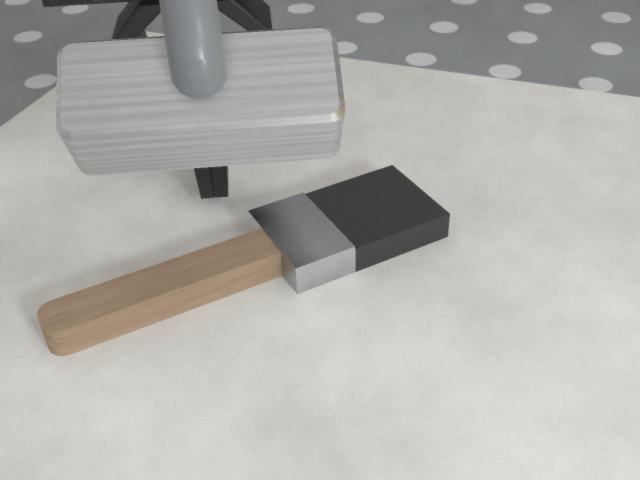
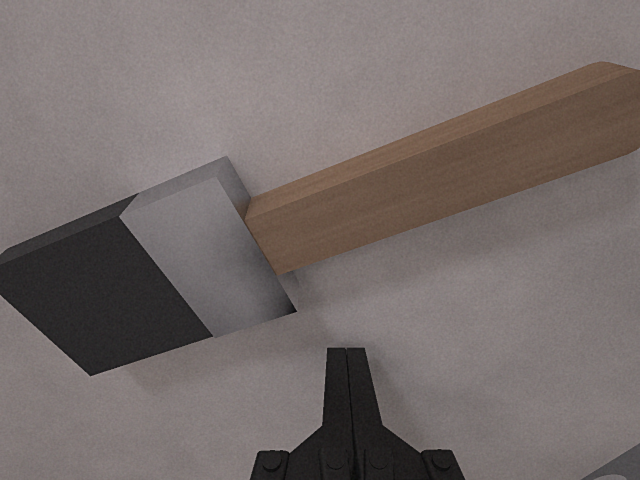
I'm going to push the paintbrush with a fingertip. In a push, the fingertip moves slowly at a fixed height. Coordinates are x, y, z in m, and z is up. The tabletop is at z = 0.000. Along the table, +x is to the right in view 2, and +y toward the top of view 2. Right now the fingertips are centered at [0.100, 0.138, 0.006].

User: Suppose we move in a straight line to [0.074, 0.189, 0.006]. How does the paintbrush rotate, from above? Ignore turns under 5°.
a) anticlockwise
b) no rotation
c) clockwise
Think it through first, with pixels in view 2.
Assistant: The push goes from [344, 371] to [252, 245].
In view 2, it goes mostly up.
The center of mass is at [250, 242].
The push's line passes through the center of mass.
Pushing up, through the center of mass, slides it with almost no turn.
Answer: b

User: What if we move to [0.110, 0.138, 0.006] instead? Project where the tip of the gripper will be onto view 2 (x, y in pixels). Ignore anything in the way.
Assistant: [373, 371]

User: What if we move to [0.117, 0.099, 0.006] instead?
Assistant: [383, 439]

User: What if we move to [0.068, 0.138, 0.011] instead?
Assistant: [245, 385]

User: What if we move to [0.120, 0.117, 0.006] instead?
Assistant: [396, 410]
